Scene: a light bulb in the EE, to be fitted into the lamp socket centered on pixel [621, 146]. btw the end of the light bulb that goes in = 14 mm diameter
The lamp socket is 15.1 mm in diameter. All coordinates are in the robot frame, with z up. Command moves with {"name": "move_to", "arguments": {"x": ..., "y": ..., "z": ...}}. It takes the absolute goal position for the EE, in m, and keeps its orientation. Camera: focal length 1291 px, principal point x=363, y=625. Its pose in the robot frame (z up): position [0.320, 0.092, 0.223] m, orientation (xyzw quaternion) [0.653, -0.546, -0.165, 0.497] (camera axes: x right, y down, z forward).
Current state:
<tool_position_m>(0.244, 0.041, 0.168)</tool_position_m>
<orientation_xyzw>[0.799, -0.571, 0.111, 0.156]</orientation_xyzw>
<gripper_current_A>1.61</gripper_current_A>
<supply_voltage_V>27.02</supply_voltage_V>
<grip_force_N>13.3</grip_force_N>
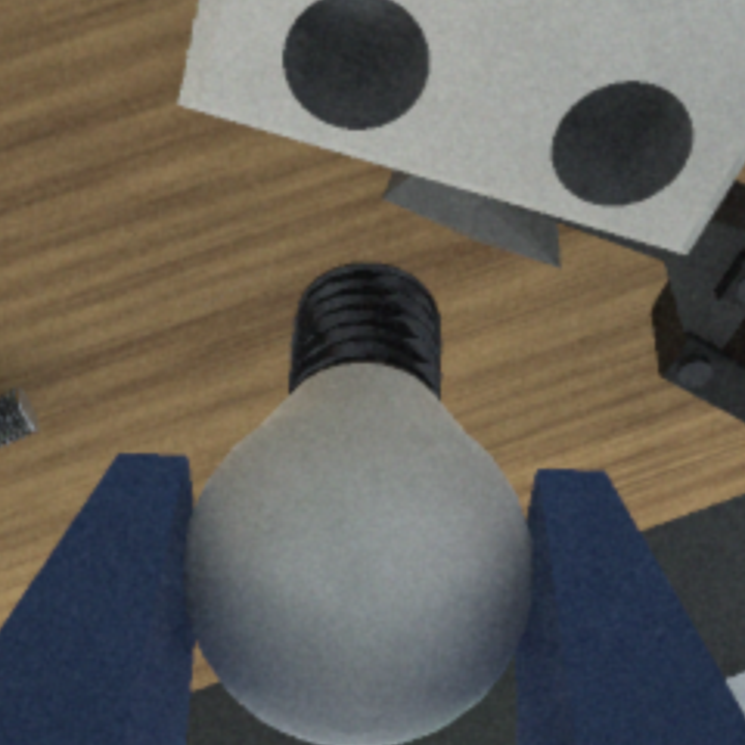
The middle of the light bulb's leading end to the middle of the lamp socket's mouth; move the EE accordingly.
{"name": "move_to", "arguments": {"x": 0.253, "y": 0.007, "z": 0.150}}
